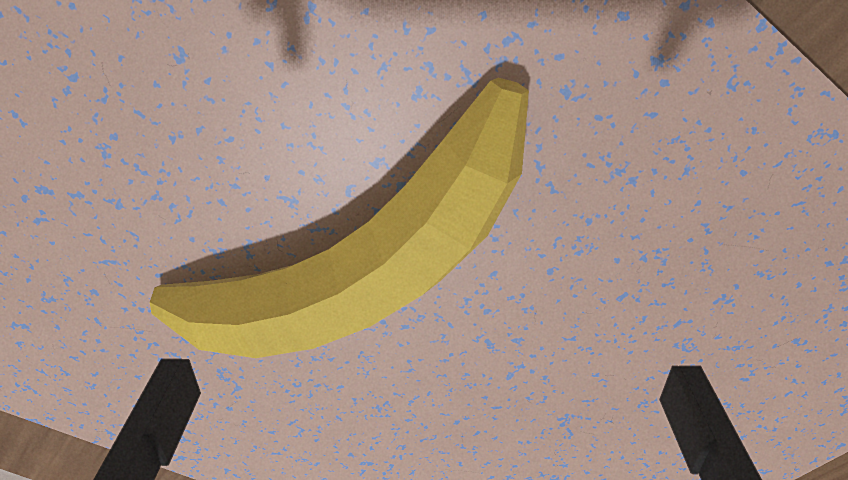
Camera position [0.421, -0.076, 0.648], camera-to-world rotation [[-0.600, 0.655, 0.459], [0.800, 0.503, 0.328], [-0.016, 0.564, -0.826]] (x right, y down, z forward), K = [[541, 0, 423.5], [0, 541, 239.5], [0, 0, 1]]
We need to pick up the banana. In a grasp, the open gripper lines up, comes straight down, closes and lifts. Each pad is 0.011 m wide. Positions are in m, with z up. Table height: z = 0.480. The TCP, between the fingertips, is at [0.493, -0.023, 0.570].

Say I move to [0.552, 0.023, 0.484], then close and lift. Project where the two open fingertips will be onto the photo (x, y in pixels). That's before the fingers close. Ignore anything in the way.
[314, 339] and [549, 342]

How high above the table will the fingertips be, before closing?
0.004 m

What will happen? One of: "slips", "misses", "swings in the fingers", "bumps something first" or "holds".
misses

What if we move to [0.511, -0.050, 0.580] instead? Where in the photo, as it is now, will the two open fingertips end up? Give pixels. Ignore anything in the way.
[11, 404] and [514, 411]

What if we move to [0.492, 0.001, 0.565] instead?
[301, 399] and [726, 405]

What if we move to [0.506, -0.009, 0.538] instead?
[265, 333] and [617, 337]

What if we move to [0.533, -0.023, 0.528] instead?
[192, 342] and [511, 346]

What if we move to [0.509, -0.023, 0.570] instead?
[166, 415] and [604, 421]
